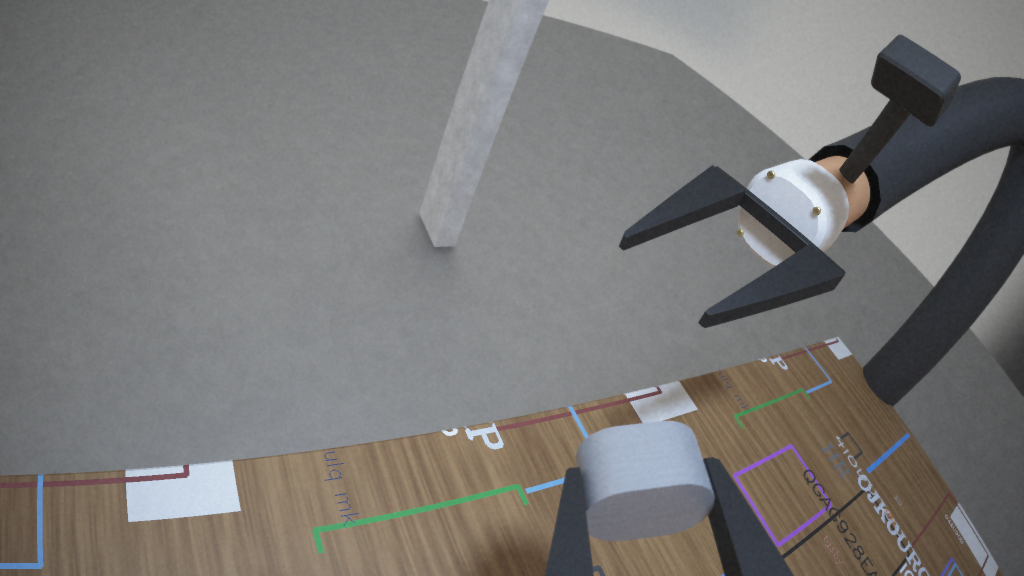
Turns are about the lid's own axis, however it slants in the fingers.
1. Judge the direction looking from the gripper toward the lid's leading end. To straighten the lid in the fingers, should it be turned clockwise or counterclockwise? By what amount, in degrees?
Clockwise, 6°
